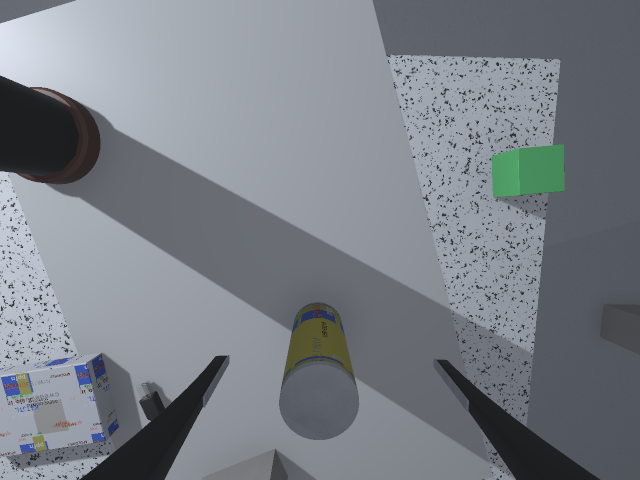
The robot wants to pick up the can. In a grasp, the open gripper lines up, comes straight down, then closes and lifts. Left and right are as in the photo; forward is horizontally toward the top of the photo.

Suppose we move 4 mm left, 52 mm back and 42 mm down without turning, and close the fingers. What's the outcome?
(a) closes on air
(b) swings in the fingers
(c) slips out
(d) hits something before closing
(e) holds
a

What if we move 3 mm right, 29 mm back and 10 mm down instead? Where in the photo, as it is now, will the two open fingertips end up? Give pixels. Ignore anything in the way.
(242, 401) and (430, 404)

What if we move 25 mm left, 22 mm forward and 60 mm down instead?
(216, 285) and (364, 288)
